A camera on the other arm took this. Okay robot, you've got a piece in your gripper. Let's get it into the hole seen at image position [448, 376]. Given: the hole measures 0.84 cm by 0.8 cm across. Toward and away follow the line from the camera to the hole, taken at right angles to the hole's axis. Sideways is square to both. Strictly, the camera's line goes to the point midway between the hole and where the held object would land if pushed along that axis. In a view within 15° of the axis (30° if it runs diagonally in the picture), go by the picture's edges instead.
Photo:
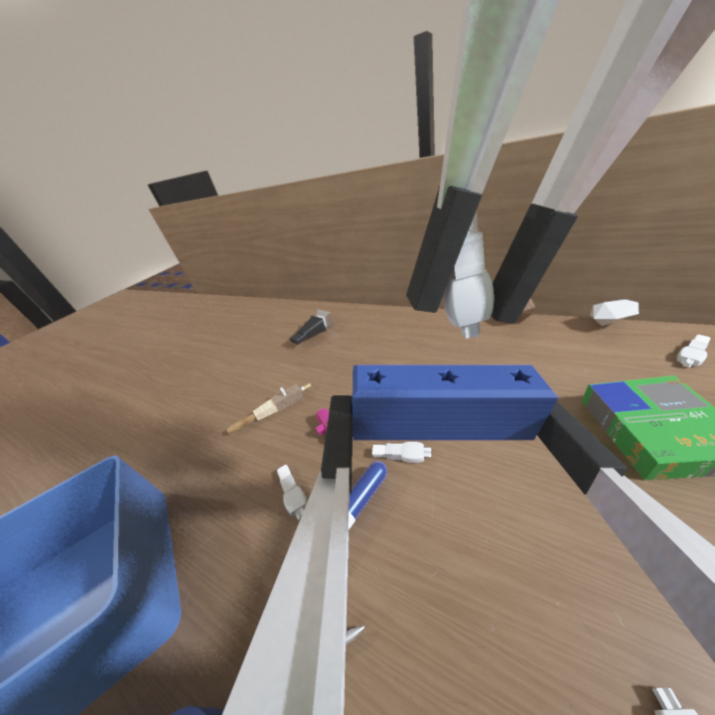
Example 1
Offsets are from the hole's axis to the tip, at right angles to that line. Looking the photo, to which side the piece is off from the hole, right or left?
Right

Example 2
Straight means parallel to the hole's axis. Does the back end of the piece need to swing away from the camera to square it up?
No

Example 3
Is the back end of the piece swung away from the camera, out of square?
Yes

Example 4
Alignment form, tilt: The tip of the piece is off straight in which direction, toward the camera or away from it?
The tip is off straight by 4.5° toward the camera.

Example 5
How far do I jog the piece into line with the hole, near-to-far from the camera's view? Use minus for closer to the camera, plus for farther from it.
-16.7 mm

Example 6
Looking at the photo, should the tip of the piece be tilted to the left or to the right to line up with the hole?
To the left.
